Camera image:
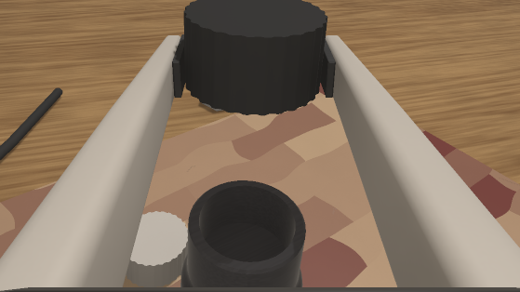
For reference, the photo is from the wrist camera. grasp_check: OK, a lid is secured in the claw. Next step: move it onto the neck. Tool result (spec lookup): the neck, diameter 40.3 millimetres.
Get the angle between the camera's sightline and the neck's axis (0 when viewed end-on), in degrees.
44

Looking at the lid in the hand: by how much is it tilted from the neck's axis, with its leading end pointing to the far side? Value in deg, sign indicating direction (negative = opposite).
-3

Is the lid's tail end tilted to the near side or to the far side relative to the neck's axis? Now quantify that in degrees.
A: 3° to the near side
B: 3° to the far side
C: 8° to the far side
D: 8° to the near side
B

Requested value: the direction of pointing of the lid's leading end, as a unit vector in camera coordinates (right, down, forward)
[-0.04, 0.93, 0.36]

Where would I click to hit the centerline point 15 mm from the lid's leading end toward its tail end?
(254, 40)

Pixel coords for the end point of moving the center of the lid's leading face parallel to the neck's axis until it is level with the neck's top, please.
(243, 174)

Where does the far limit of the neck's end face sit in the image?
(250, 180)

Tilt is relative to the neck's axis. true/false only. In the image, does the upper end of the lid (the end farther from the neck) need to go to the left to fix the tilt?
false

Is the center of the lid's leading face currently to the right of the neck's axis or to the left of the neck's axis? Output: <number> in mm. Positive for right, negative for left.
-2.9

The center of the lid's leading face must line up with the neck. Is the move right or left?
Right

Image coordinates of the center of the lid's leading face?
(252, 80)

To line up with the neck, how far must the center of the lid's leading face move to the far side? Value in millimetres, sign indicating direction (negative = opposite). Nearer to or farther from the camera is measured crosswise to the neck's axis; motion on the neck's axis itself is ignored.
-22.6

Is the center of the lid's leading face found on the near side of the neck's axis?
No
